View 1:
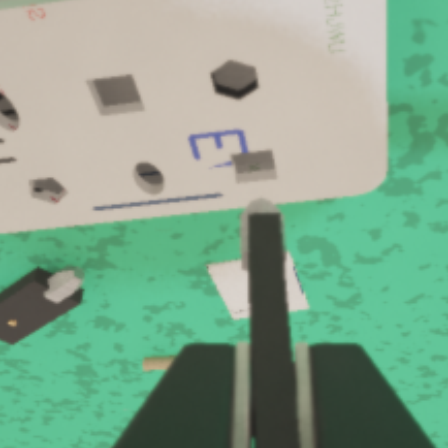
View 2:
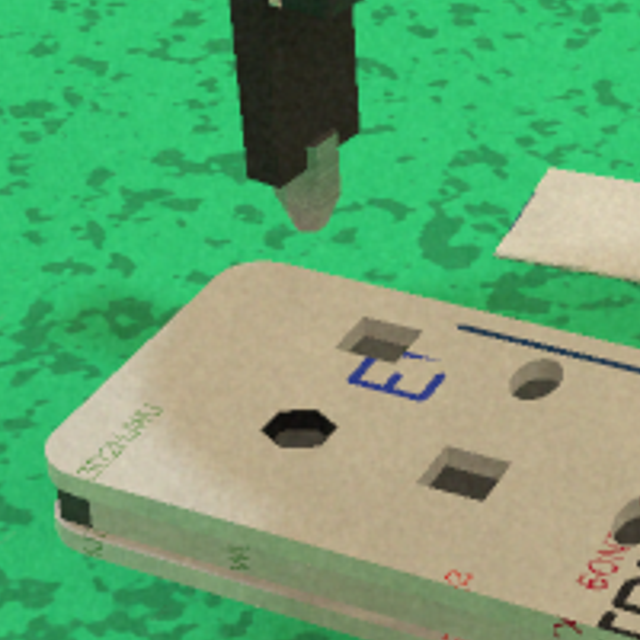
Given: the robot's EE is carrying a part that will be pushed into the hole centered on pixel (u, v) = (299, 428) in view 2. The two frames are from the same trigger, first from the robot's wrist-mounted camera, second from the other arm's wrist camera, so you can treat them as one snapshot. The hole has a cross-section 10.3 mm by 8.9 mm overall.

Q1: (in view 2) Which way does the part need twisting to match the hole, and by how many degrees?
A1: Counterclockwise, 9°
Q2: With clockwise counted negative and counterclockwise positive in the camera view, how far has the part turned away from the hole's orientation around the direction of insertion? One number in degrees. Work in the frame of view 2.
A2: -9°
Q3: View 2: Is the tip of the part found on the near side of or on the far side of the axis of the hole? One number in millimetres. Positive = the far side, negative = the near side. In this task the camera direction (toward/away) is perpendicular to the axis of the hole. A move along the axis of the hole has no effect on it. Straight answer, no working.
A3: 12
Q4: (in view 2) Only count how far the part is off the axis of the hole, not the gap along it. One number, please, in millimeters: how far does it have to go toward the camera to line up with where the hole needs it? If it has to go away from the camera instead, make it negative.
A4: +12 mm
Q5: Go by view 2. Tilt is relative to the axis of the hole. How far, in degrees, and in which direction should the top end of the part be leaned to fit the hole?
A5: 2° to the right
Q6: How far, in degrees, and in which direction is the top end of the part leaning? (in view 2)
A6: 2° to the left
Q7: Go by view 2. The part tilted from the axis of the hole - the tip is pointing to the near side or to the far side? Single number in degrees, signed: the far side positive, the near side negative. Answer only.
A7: 1
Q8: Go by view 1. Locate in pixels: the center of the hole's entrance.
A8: (234, 80)
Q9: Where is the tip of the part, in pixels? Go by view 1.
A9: (260, 205)
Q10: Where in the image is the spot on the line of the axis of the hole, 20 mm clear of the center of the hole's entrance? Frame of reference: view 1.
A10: (233, 149)
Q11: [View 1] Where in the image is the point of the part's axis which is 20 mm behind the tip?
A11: (265, 297)
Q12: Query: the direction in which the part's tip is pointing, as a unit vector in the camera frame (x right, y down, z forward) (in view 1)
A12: [-0.04, -0.65, 0.76]
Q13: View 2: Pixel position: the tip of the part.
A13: (310, 224)
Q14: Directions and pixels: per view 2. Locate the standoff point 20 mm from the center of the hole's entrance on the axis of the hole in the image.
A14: (293, 297)
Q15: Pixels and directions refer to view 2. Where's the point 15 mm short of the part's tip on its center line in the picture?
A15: (301, 115)
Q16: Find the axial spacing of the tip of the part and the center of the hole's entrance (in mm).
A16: 24
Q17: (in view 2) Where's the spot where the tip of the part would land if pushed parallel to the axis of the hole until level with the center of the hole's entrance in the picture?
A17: (315, 382)
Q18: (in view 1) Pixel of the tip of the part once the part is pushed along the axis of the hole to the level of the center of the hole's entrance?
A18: (258, 120)
